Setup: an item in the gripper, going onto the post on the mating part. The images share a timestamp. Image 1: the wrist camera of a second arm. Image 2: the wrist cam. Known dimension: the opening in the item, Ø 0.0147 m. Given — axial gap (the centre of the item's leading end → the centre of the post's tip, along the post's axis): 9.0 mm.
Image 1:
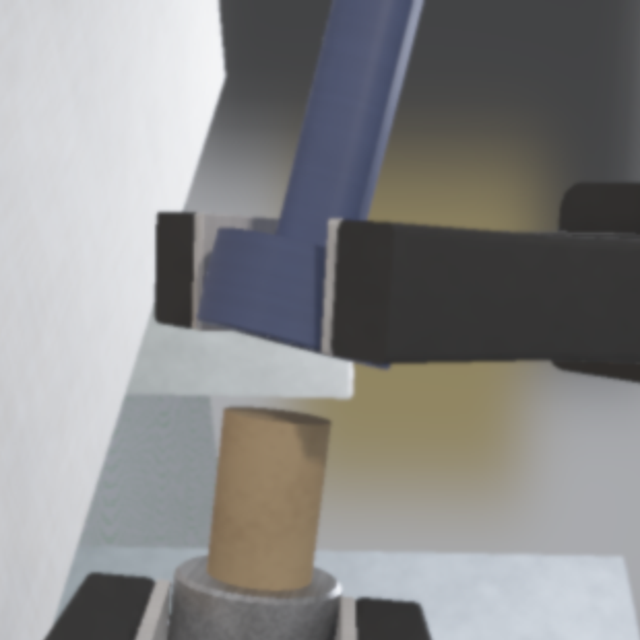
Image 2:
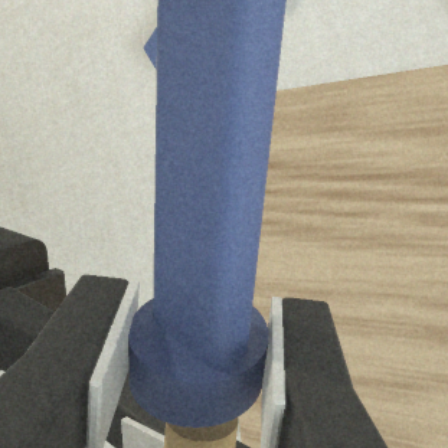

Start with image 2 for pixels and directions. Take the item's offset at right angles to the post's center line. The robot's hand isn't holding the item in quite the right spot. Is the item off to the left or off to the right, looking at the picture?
It's off to the left.
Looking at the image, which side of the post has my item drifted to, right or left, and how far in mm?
Left, 1.8 mm
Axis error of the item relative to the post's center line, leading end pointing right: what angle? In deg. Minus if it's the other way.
1
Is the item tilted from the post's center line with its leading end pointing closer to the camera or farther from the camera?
Farther
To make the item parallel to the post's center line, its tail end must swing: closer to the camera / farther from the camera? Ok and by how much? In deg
Farther, 9°
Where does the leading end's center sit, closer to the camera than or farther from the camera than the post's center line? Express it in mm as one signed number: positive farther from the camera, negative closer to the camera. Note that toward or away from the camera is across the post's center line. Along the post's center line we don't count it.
0.3
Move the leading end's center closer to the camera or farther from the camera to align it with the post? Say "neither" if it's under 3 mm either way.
neither
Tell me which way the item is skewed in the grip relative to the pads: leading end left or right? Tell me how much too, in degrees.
Right, 2°
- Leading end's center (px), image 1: [293, 345]
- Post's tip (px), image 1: [277, 415]
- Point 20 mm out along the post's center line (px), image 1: [296, 253]
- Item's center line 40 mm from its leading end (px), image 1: [375, 19]
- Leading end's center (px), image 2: [196, 376]
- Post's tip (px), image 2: [202, 416]
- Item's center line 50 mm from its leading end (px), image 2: [211, 133]
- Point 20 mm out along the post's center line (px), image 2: [211, 327]
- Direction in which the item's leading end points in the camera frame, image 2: [-0.12, 0.82, 0.56]
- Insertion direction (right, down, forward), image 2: [-0.14, 0.89, 0.43]
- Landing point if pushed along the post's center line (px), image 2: [193, 415]
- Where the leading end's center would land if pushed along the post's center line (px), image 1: [285, 417]
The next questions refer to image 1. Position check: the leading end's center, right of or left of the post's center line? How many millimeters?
Right, 0.9 mm
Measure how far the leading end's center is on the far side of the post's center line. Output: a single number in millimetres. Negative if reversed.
-1.6
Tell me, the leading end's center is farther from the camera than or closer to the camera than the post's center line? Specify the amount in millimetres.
Closer, 1.6 mm
